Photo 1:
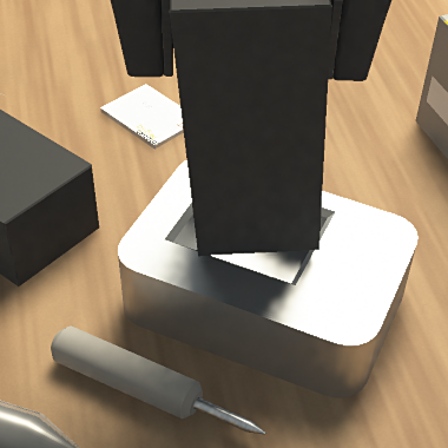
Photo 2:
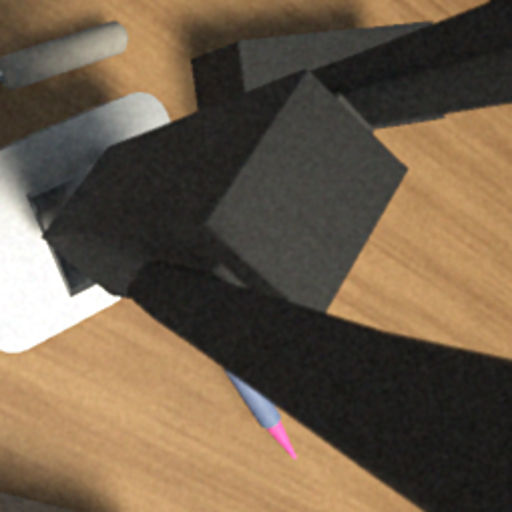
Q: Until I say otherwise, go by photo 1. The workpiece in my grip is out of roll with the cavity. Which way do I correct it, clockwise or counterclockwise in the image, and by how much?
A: Clockwise, by 26°.

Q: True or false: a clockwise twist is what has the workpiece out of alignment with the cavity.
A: False

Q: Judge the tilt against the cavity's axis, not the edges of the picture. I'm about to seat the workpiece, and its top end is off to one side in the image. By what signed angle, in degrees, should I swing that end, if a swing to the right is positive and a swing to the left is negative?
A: 4°

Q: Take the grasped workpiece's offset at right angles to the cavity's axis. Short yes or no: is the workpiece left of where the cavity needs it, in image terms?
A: No

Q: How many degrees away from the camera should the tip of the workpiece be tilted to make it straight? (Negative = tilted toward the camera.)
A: -4°

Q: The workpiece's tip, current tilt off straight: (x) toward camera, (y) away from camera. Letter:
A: y
